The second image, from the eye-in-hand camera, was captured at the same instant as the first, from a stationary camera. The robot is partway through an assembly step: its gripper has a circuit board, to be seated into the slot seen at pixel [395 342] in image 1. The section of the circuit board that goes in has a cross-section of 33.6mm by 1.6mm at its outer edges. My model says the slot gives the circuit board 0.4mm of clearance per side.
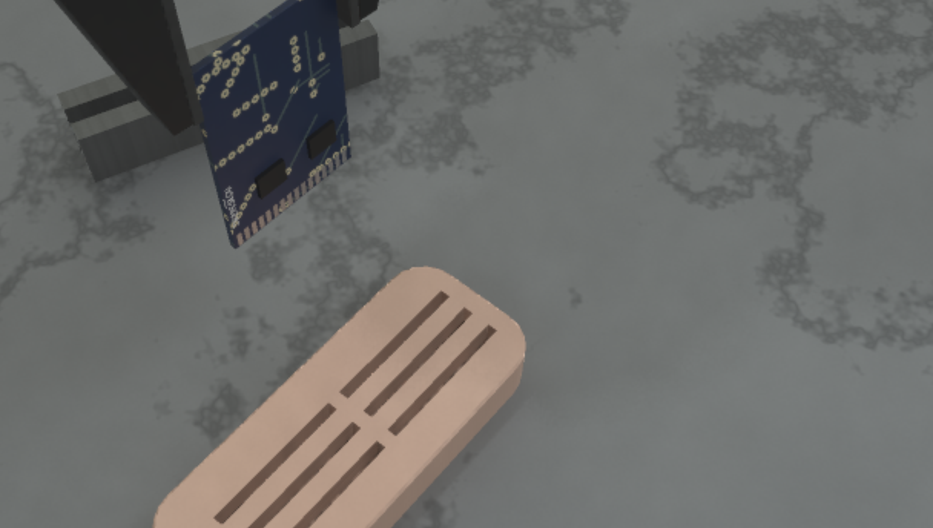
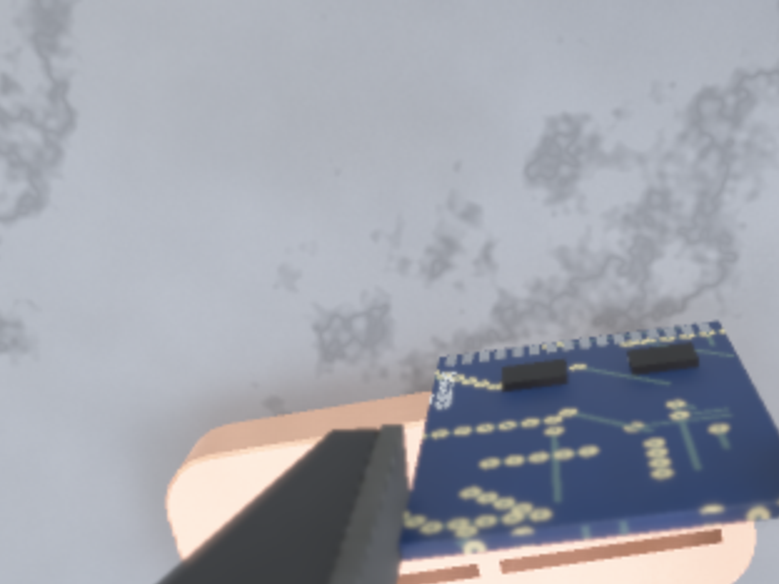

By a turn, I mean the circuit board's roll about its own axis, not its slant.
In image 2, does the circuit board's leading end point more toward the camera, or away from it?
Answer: away
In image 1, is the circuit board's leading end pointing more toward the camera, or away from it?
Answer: away
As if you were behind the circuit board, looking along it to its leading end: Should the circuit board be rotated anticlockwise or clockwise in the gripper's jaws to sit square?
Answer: clockwise
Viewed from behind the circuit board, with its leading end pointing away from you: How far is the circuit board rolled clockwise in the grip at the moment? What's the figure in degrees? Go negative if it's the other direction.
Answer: -5
